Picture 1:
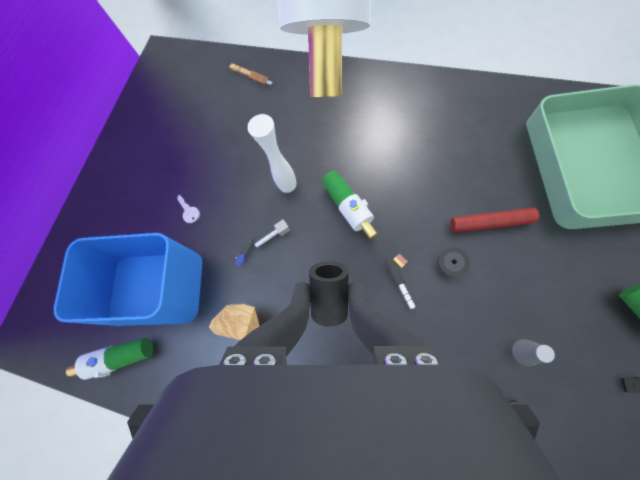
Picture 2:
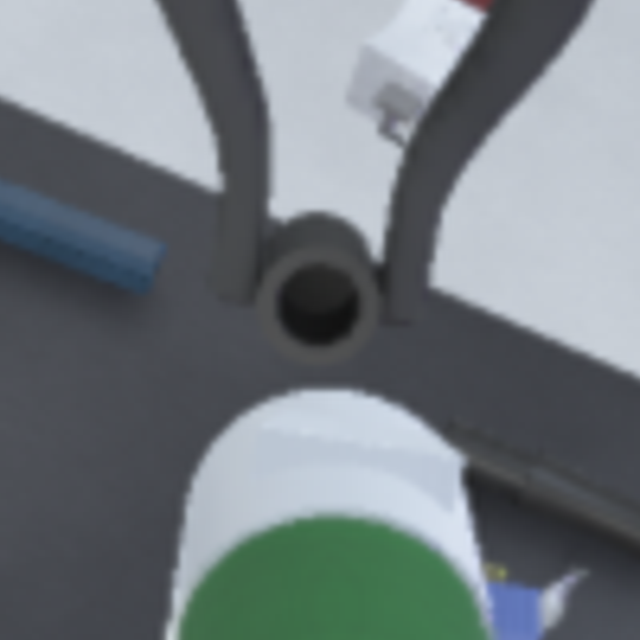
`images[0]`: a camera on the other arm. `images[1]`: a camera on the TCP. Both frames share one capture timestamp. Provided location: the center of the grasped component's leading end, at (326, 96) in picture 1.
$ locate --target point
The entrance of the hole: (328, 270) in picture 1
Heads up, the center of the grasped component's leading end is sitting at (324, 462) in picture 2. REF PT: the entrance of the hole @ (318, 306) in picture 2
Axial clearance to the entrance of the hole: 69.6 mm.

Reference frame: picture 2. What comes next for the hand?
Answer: It's lined up and straight, so push it straight in.
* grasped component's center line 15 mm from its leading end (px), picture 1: (325, 44)
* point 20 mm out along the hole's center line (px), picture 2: (319, 343)
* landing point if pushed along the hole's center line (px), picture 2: (318, 306)
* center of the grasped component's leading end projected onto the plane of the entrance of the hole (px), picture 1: (328, 270)
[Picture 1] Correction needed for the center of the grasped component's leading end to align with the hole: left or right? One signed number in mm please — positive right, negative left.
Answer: 0.0
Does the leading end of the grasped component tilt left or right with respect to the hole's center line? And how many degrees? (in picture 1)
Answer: 0 degrees
